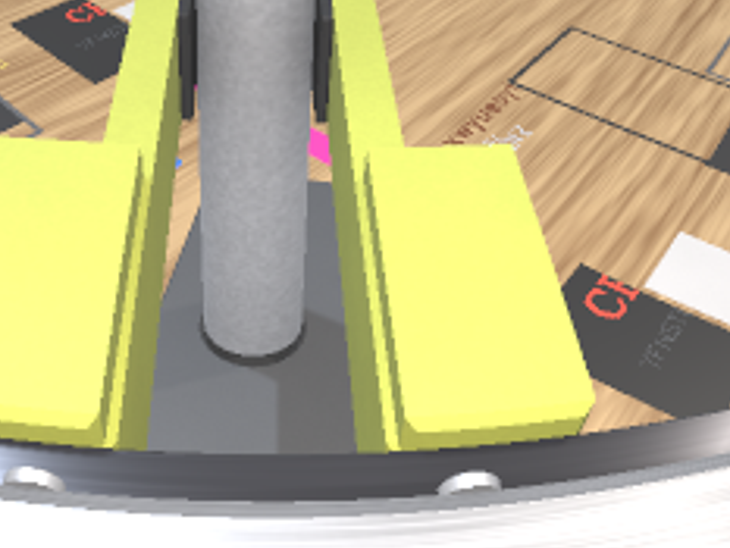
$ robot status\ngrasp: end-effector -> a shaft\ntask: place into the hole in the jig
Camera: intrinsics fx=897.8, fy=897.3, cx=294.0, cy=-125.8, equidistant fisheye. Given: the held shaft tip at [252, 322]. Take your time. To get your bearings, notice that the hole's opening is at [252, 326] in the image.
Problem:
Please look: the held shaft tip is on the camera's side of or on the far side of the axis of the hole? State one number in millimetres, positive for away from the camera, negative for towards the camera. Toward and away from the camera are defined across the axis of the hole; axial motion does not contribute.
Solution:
+0.1

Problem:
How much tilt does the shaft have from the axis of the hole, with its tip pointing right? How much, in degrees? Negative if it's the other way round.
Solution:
0

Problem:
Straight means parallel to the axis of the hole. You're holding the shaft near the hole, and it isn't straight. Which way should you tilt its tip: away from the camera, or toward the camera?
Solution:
away

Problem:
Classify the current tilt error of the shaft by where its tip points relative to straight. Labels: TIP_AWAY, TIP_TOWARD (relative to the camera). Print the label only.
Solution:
TIP_TOWARD

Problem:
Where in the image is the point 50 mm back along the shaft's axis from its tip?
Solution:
[254, 105]

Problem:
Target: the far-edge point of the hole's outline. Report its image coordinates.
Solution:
[253, 291]

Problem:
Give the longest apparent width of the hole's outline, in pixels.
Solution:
99 px

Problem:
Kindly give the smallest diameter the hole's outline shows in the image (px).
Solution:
72 px

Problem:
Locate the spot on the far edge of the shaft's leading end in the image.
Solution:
[253, 291]

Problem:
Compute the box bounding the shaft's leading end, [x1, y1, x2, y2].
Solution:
[204, 291, 301, 355]

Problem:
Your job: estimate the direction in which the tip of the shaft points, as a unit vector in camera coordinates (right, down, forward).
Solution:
[-0.03, 0.97, 0.25]

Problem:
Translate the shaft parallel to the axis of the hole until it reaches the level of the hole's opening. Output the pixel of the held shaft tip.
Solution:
[252, 326]

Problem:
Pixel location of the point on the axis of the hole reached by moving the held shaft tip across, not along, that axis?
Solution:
[252, 322]

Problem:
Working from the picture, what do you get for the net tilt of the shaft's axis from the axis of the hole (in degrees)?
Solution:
6°
